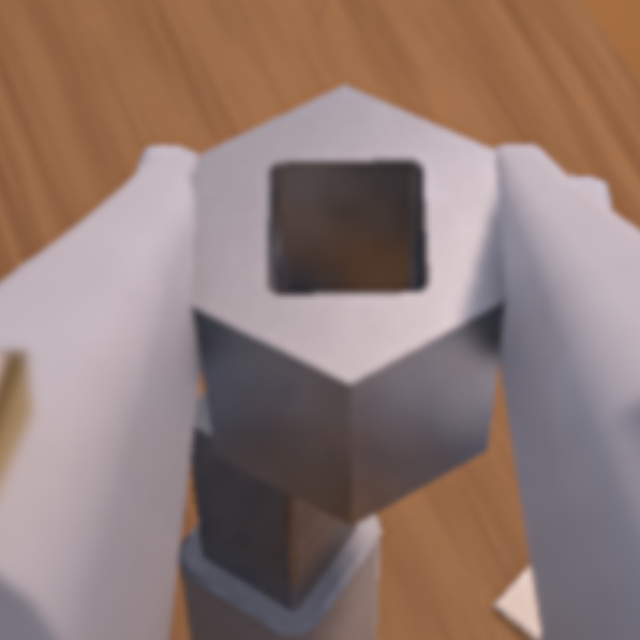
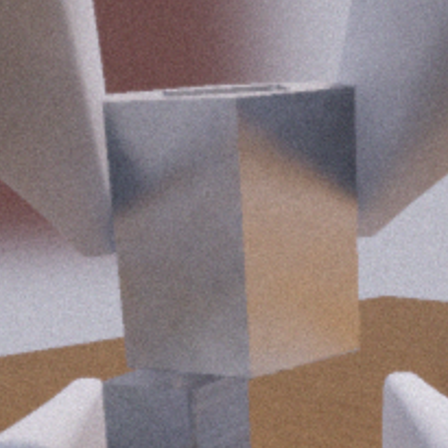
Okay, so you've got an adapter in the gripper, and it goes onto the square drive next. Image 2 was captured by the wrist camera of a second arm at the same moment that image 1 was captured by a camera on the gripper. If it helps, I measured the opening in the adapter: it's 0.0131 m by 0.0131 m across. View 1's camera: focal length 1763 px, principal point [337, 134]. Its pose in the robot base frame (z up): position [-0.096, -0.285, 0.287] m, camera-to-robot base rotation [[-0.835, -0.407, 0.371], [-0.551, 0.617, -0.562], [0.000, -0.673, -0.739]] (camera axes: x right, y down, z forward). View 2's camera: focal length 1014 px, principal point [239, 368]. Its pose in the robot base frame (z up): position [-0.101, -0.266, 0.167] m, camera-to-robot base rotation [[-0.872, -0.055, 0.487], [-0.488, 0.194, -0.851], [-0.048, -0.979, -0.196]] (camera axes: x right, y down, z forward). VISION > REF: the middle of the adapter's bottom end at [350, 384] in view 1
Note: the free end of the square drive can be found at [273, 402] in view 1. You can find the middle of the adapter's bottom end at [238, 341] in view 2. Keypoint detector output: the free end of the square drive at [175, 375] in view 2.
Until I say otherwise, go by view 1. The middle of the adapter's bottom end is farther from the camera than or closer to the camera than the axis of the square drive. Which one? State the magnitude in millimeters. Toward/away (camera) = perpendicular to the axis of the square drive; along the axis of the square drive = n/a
0 mm
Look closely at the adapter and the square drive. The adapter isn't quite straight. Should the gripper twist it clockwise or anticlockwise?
clockwise
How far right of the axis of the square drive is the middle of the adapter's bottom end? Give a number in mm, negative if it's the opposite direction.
7
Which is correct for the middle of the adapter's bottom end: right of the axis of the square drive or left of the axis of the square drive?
right
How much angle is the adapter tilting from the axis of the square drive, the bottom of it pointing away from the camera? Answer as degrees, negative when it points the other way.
7
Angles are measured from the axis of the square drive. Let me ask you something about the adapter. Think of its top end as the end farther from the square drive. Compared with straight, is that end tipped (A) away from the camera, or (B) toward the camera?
B
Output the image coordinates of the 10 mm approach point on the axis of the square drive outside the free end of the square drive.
[270, 342]
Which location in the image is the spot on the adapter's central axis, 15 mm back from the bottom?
[348, 304]
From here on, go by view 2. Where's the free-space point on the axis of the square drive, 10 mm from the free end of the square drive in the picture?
[170, 289]
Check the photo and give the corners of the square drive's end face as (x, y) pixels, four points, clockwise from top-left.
[97, 383], [160, 362], [250, 367], [193, 390]
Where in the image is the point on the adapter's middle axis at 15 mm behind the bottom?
[230, 211]
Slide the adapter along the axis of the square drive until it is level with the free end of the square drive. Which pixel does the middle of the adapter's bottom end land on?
[239, 371]
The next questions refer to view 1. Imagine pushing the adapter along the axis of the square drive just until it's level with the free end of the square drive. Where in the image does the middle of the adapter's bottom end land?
[349, 405]
